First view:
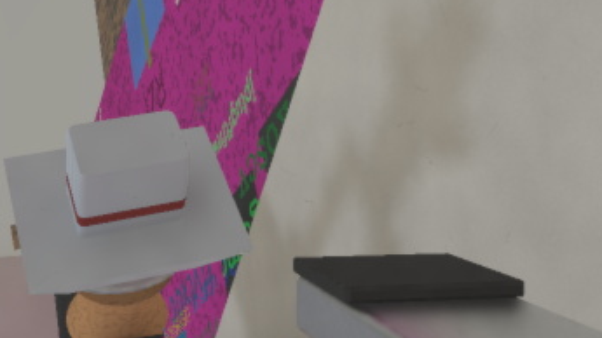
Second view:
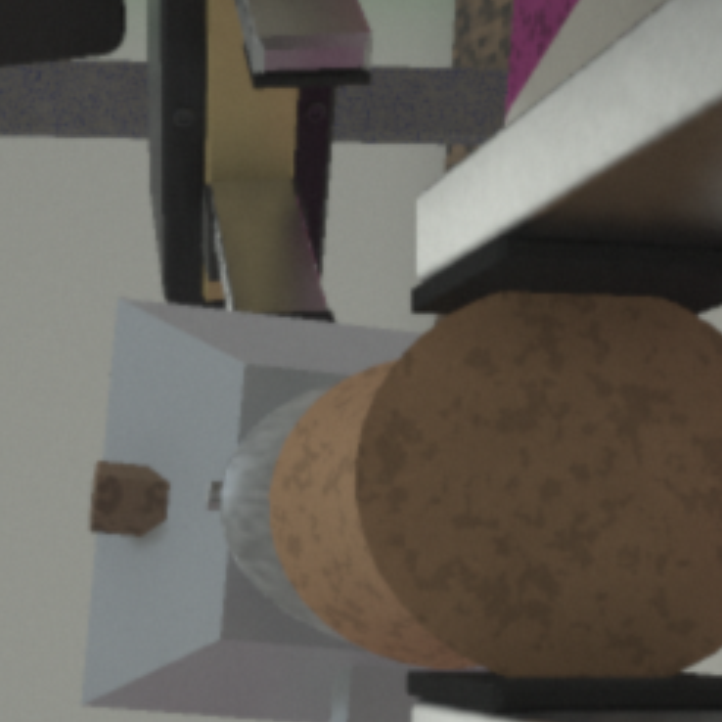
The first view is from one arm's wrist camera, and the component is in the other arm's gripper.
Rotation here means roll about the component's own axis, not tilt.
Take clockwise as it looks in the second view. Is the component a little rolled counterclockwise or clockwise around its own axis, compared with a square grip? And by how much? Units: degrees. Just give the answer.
clockwise, 5 degrees
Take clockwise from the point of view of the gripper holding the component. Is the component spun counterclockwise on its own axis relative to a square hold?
no
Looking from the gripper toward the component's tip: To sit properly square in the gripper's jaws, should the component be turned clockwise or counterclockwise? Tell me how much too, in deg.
counterclockwise, 5 degrees
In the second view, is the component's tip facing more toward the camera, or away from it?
away
